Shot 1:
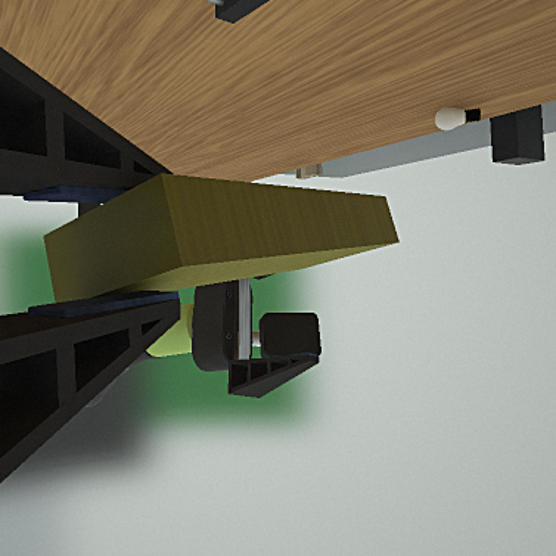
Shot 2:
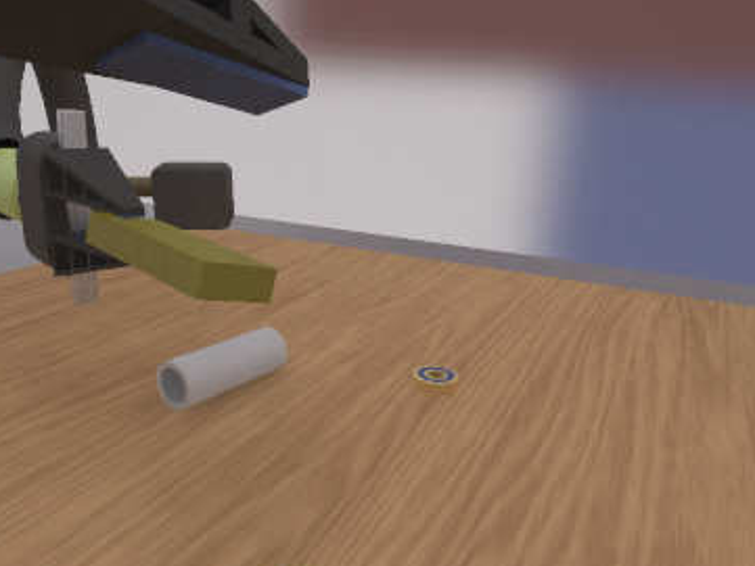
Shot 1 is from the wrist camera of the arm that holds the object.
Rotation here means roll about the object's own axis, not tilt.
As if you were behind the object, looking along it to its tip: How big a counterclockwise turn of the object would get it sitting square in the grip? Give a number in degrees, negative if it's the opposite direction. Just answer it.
-13
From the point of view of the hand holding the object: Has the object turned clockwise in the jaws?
no
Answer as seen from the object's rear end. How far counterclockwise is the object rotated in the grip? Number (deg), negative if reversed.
+13
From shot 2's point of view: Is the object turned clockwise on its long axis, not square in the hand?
yes
